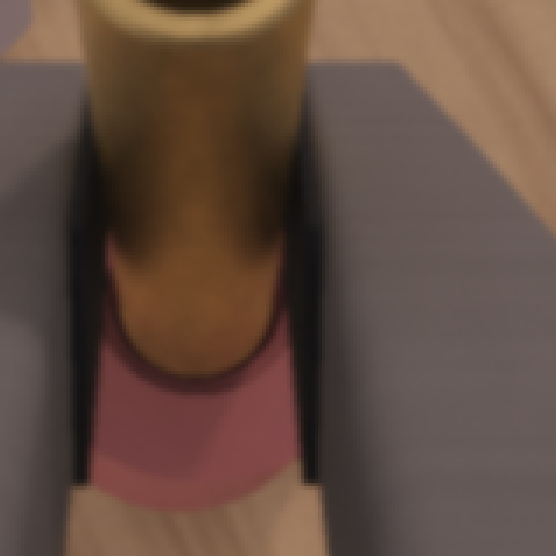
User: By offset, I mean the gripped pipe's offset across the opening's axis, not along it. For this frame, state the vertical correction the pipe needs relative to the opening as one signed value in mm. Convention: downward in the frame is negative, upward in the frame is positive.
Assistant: +1.1 mm
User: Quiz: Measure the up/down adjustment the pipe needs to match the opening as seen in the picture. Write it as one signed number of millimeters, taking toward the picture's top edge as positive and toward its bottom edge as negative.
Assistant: +1.1 mm
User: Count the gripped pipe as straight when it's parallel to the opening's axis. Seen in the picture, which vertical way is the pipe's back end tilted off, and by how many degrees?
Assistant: Up, 4°
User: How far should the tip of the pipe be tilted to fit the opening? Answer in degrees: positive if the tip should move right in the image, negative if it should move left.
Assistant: -3°
